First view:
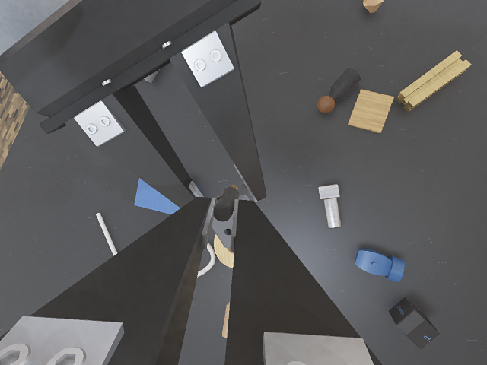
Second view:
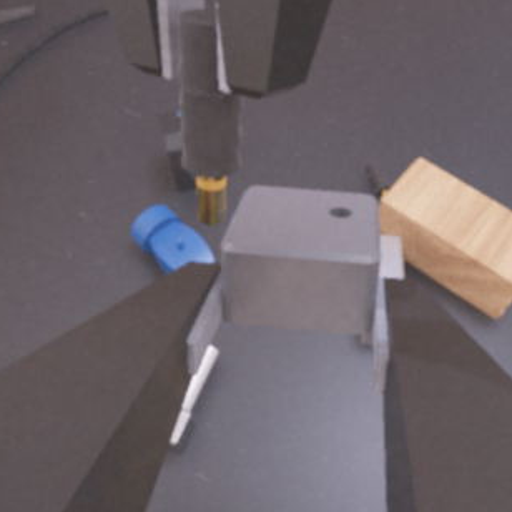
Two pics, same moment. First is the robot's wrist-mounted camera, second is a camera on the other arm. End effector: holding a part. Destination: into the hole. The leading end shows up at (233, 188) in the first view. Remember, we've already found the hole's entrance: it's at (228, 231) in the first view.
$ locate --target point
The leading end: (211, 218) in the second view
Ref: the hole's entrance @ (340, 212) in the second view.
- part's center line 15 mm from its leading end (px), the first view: (228, 199)
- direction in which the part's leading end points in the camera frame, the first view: [0.13, -0.33, 0.94]
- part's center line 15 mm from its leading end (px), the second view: (211, 124)
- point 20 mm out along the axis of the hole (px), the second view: (348, 112)
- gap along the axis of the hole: 10.0 mm
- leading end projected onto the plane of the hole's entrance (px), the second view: (213, 275)
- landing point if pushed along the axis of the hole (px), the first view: (235, 180)
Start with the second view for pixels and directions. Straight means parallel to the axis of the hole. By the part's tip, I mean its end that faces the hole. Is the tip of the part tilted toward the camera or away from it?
away
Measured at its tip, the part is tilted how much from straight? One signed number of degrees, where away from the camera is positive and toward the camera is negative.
+6.2°
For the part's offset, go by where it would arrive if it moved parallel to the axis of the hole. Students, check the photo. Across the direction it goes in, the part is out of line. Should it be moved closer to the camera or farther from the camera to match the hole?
Farther
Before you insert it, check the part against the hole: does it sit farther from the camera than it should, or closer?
Closer
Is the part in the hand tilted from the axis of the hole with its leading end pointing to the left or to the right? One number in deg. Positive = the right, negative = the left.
-2.1
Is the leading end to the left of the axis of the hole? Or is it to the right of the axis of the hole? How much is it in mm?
21.7 mm left
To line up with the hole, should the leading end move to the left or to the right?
right
